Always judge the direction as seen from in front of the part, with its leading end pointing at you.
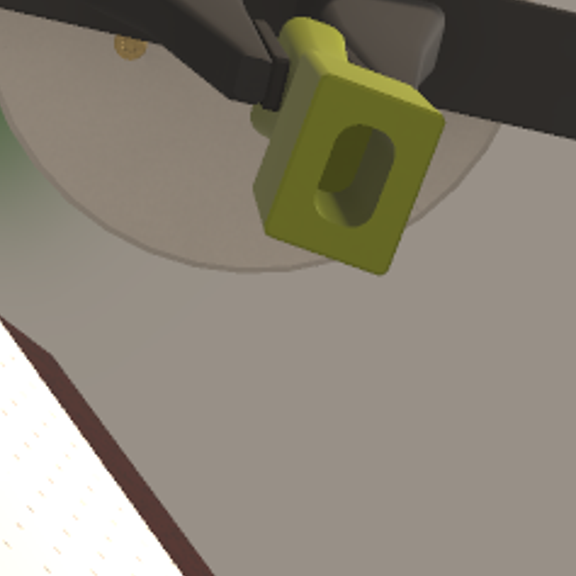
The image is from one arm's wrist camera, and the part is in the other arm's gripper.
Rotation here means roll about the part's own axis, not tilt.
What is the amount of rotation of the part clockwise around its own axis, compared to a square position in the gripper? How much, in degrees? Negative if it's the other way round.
+7
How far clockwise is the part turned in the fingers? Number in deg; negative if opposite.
+7
